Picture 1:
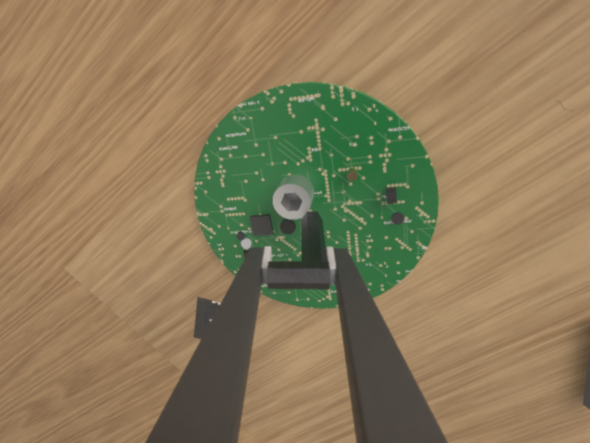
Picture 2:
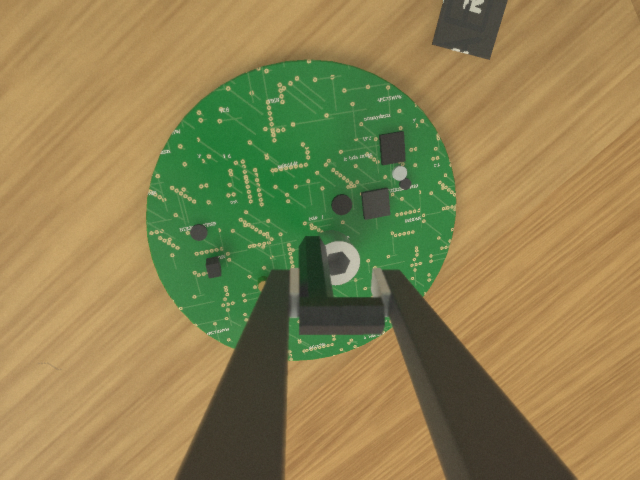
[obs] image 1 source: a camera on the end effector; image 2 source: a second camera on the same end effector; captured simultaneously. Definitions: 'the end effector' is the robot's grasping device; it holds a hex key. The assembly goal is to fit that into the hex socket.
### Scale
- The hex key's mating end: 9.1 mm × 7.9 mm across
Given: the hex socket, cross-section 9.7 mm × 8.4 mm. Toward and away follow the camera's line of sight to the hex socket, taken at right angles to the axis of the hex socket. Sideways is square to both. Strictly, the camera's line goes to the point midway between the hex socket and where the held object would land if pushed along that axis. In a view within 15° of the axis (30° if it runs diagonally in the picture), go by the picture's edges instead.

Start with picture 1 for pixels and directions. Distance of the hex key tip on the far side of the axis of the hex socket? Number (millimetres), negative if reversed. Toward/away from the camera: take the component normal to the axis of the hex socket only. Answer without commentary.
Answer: 4.2
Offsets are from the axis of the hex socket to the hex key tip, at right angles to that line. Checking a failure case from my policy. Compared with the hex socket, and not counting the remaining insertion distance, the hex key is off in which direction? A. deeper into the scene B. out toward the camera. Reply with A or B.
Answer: A
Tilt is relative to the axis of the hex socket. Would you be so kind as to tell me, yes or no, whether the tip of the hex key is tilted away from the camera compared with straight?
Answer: Yes
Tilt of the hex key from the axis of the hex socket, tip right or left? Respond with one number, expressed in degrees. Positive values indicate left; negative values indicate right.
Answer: 8
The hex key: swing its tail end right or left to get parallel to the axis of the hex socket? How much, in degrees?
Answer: 8° left
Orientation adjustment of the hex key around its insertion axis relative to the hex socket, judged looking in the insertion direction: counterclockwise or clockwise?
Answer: counterclockwise
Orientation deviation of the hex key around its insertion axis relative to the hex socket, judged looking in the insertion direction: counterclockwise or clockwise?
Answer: clockwise
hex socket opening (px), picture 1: [291, 202]
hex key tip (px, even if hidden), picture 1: [311, 219]
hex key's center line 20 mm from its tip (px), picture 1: [313, 241]
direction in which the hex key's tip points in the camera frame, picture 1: [0.01, -0.42, 0.91]
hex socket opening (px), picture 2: [337, 263]
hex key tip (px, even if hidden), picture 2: [312, 246]
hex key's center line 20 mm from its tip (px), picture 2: [314, 272]
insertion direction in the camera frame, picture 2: [-0.20, -0.35, 0.91]
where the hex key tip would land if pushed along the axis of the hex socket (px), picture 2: [311, 245]
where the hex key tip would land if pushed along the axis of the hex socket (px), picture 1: [312, 218]
